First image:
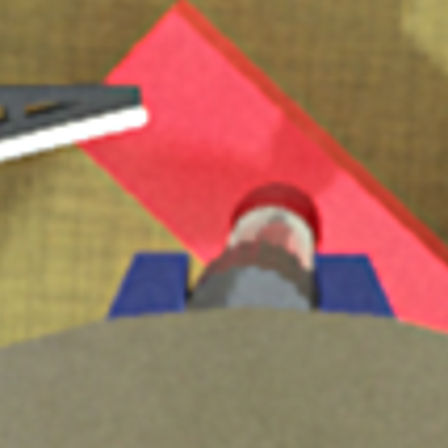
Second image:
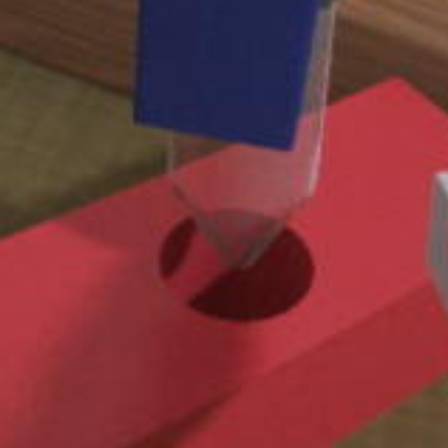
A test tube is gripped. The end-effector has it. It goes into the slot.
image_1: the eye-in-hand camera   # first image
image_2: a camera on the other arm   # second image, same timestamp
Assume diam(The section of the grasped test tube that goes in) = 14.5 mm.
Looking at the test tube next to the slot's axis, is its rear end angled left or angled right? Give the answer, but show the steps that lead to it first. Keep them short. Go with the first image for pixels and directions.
Tip at (276, 231)
30 mm back along its center line: (261, 285)
If it were straight, that would be at (281, 297)
The difference has a component of 18.9 px left
At about 6.7 px/mm, that's 18.9 / 6.7 = 2.8 mm
Its rear end leans asin(2.8 / 30) = 5° that way, so its tip points right
So: left
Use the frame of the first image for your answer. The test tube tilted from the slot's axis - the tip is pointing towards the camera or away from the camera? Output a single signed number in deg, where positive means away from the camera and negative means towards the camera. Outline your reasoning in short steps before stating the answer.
Tip at (276, 231)
30 mm back along its center line: (261, 285)
If it were straight, that would be at (281, 297)
The difference has a component of 12.7 px towards the camera
At about 6.69 px/mm, that's 12.7 / 6.69 = 1.9 mm
Its rear end leans asin(1.9 / 30) = 4° that way, so its tip points away from the camera
So: 4
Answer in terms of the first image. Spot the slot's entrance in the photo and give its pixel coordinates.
(276, 229)
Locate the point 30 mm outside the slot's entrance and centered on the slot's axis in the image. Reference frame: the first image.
(281, 294)
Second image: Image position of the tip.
(238, 254)
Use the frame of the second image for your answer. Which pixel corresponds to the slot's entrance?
(237, 262)
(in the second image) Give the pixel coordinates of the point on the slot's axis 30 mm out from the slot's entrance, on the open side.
(271, 27)
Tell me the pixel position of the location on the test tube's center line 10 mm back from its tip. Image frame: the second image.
(241, 190)
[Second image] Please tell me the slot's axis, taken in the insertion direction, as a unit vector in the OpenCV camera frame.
[-0.07, 0.80, 0.60]
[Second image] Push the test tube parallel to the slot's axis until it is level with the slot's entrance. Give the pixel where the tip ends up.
(237, 262)
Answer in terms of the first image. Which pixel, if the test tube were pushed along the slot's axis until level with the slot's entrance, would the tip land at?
(276, 229)
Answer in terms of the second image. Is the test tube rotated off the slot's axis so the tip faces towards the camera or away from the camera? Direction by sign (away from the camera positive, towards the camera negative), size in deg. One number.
5
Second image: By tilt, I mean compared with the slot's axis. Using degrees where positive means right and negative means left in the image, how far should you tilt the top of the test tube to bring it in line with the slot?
4°
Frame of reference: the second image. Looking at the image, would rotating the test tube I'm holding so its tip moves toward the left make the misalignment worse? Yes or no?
No
